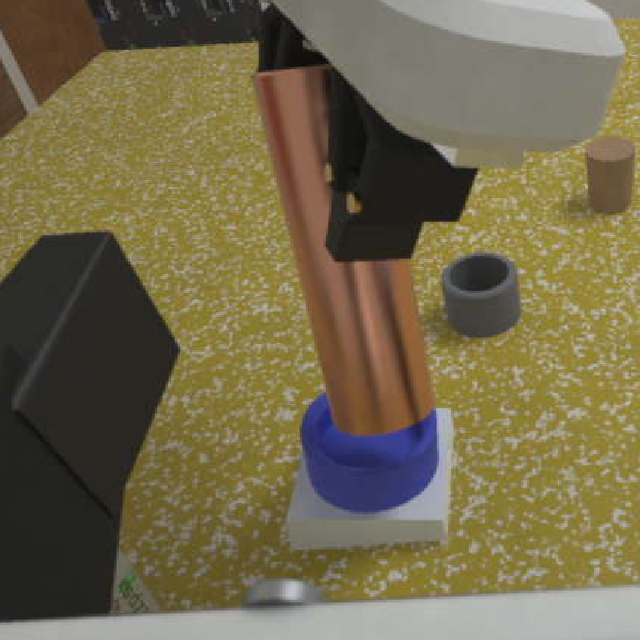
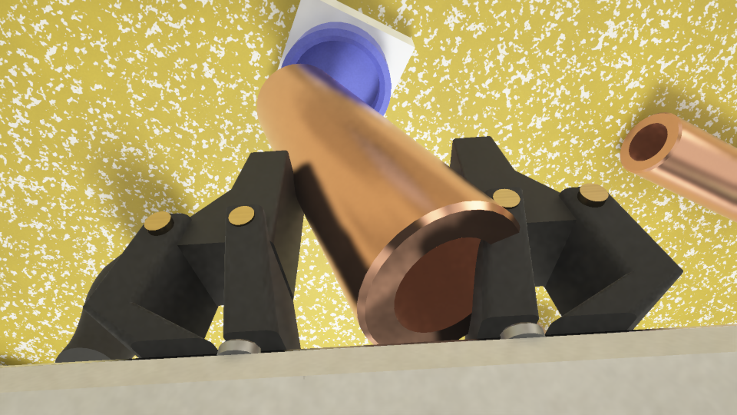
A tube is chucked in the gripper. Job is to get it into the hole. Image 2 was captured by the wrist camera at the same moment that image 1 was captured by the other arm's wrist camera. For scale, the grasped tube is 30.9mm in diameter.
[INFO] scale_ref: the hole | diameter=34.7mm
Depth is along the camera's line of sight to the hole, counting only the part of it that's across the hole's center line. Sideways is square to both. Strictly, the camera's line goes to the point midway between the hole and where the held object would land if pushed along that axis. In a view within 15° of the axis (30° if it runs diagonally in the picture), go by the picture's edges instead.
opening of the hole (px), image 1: (369, 422)
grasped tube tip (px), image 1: (384, 410)
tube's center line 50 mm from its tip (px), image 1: (351, 251)
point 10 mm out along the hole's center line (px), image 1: (366, 401)
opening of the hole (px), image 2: (335, 89)
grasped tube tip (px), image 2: (300, 108)
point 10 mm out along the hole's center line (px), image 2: (334, 96)
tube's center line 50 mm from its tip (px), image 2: (346, 164)
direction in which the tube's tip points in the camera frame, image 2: [-0.37, -0.49, 0.79]
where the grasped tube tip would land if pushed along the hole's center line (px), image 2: (306, 95)
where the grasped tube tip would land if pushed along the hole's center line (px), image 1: (388, 445)

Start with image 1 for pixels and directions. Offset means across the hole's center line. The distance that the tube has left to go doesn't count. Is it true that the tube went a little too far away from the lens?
No

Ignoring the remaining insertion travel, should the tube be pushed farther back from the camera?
Yes.

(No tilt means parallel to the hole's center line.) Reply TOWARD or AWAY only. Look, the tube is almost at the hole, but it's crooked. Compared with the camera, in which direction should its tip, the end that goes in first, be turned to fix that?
AWAY

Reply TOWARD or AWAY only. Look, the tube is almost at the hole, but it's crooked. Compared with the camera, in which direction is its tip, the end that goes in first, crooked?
TOWARD

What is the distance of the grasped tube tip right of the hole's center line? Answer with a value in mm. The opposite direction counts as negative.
5.1

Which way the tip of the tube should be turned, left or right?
It should be turned to the left.

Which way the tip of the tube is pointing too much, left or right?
It points too much to the right.
